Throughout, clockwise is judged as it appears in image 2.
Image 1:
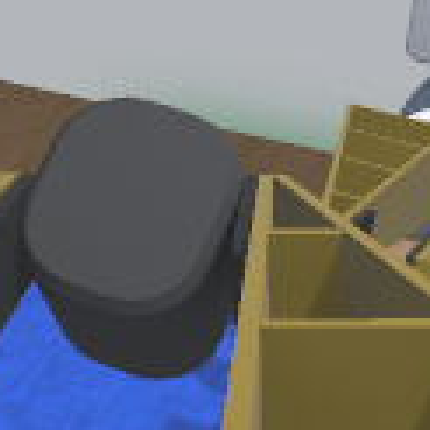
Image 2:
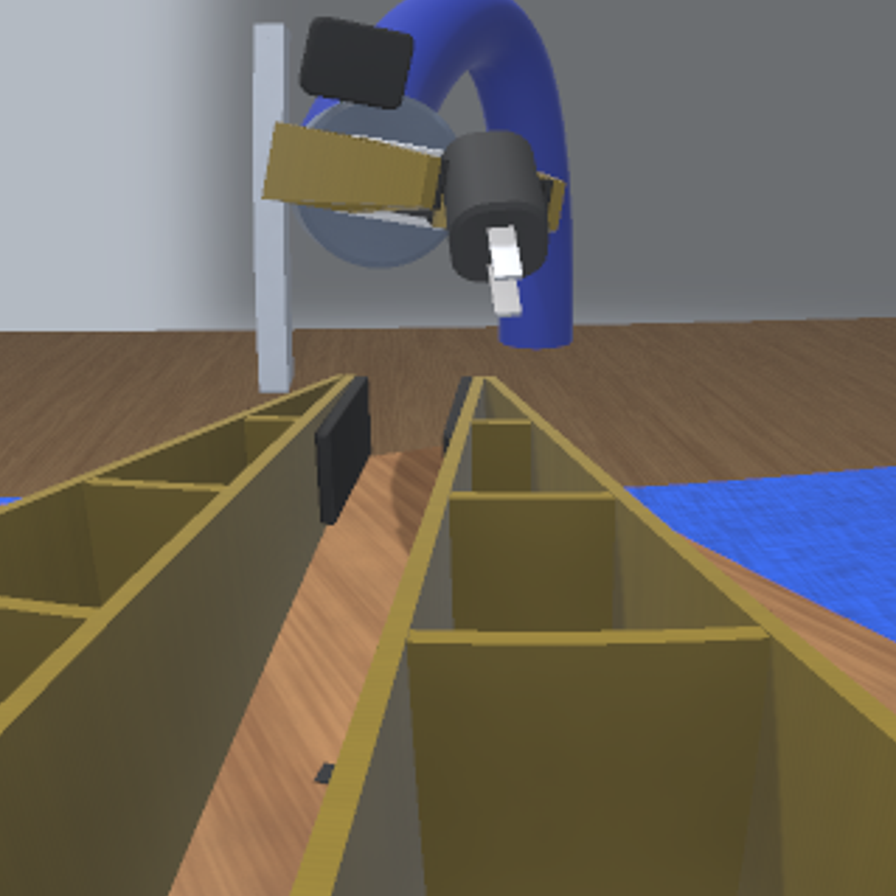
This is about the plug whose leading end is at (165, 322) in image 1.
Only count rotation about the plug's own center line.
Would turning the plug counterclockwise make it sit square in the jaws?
No
